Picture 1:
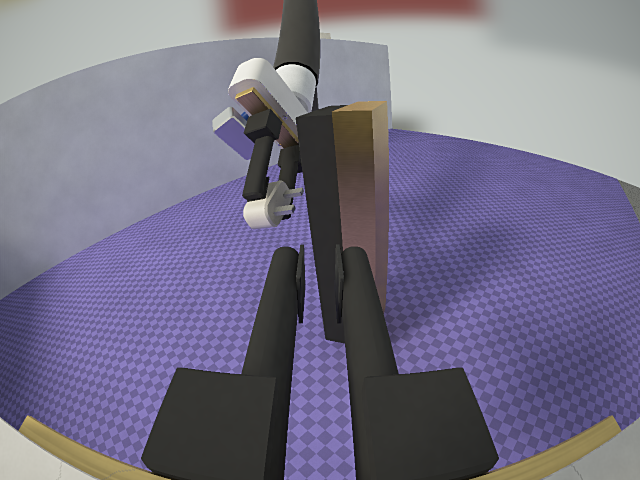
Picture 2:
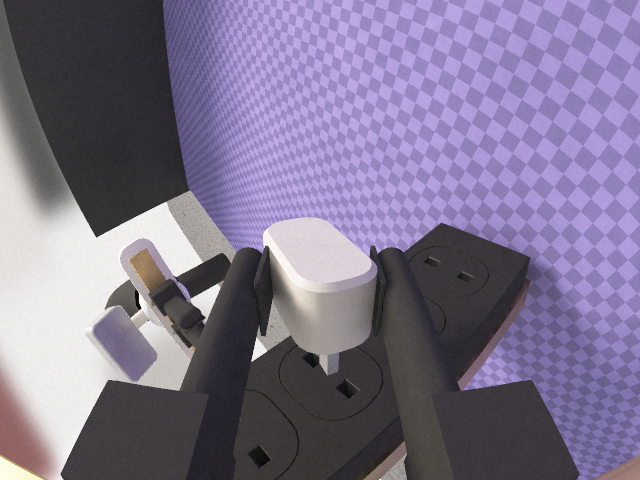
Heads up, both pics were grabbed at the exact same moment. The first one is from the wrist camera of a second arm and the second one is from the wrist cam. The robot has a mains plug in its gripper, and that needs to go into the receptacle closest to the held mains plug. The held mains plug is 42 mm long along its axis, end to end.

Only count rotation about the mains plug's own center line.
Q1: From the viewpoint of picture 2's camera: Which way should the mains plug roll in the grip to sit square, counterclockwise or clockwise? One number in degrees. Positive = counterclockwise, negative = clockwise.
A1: -24
